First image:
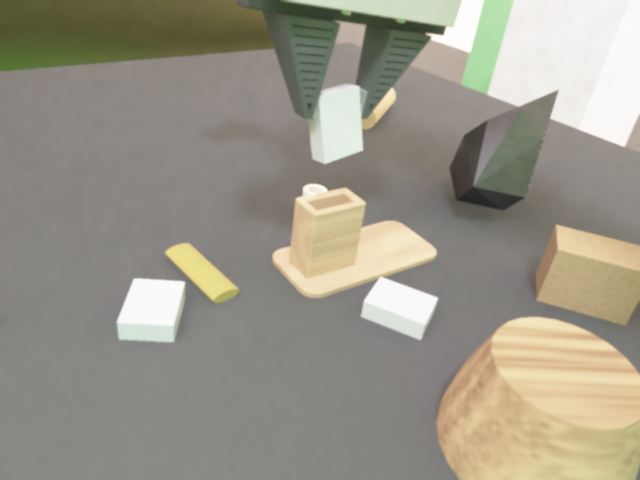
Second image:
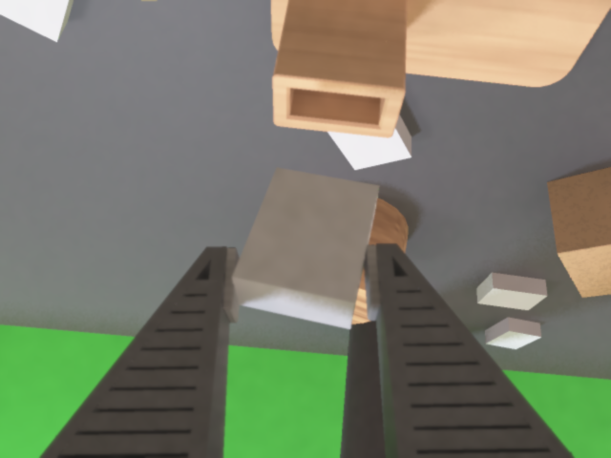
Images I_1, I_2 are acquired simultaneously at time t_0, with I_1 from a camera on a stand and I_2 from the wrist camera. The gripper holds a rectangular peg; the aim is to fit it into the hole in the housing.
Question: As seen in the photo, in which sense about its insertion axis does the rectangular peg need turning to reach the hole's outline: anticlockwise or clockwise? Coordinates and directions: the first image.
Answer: clockwise

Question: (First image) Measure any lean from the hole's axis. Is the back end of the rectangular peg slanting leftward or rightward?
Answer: It slants leftward.

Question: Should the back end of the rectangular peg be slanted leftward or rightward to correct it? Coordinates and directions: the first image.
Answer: It should be slanted rightward.

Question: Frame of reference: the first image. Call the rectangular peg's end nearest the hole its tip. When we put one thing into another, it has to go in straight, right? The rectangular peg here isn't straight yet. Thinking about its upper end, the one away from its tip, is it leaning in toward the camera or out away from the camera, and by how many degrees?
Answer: Out away from the camera, 3 degrees.

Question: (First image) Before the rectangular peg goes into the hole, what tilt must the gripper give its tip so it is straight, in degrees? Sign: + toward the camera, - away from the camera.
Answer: -3°

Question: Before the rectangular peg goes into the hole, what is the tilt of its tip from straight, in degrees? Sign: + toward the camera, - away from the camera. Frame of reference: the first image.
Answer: +3°
